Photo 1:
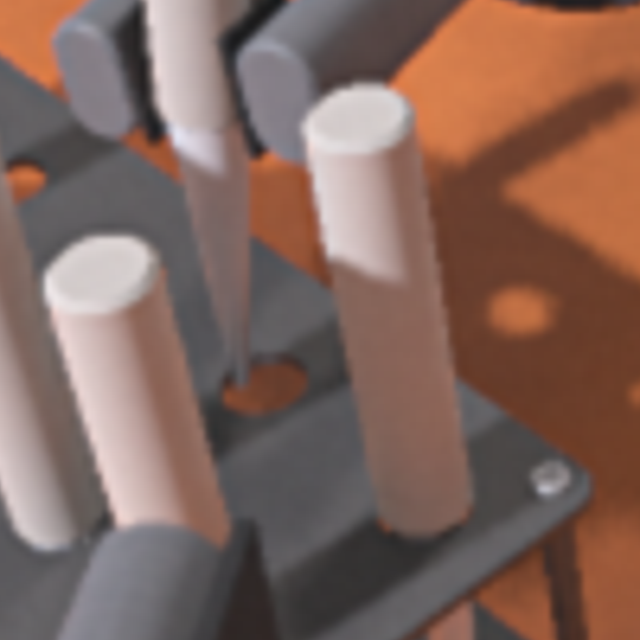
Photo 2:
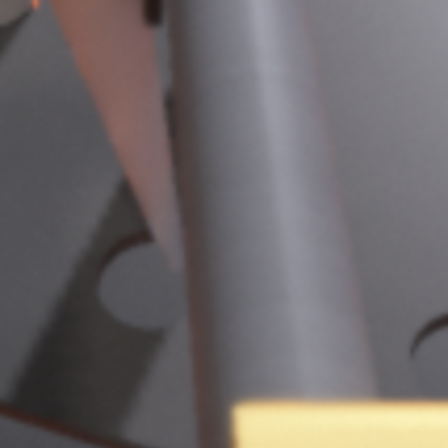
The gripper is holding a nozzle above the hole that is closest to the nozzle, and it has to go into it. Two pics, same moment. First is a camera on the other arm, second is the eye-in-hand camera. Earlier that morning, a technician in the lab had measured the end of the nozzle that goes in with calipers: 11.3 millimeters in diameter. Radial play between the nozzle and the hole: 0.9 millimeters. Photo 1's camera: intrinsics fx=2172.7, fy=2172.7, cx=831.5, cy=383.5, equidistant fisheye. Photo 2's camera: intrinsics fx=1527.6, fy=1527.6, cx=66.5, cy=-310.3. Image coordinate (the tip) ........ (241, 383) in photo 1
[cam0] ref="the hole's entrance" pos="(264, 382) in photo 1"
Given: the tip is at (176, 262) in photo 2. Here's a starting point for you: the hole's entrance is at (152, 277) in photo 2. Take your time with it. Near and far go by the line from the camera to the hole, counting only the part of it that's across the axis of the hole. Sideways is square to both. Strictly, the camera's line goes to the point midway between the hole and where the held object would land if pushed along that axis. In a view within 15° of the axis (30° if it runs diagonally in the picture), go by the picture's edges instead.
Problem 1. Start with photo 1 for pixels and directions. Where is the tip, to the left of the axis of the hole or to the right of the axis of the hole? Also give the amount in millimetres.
left, 3 mm
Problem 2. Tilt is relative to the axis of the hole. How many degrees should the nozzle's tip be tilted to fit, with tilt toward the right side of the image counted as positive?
4°
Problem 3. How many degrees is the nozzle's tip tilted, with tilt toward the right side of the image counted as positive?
-4°
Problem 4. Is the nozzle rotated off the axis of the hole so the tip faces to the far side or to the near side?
far side
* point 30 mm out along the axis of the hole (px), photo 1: (227, 219)
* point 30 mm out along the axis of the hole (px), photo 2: (131, 100)
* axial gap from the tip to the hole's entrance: 0 mm
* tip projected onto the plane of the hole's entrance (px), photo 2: (176, 264)
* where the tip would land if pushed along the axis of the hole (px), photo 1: (241, 384)
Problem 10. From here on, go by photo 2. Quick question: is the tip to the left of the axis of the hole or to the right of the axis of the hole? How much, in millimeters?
right, 3 mm
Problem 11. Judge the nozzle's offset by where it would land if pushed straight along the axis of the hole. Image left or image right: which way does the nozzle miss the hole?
Image right
